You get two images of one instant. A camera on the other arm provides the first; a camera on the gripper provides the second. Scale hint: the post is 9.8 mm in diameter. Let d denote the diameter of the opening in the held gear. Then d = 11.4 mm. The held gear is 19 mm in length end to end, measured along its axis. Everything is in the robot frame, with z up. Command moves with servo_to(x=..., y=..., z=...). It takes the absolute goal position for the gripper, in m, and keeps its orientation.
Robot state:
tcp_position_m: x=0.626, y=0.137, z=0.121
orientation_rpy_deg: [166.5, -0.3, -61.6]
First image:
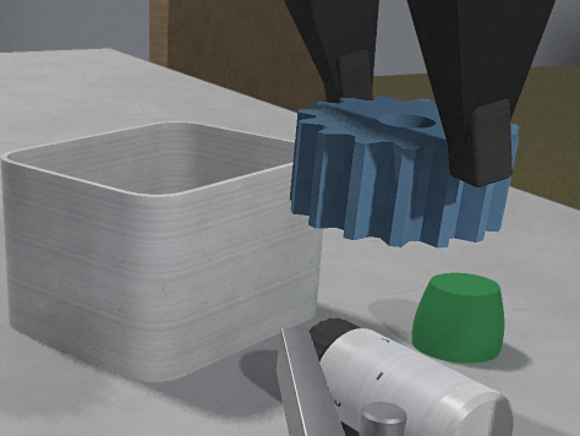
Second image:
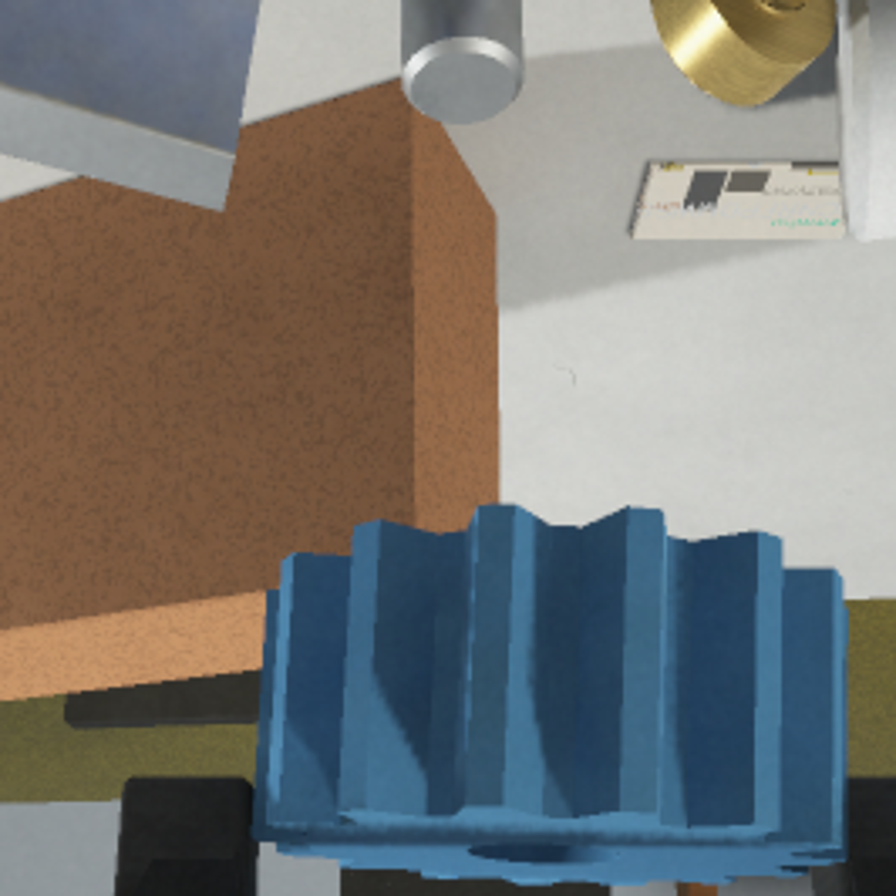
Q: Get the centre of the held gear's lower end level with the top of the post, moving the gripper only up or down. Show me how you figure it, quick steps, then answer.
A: Now at x=0.626, y=0.137, z=0.121
Move by x=0.000, y=0.000, z=-0.043
x: 0.626 + 0.000 = 0.626
y: 0.137 + 0.000 = 0.137
z: 0.121 - 0.043 = 0.078
Final answer: servo_to(x=0.626, y=0.137, z=0.078)
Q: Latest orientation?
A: [166.5, -0.3, -61.6]
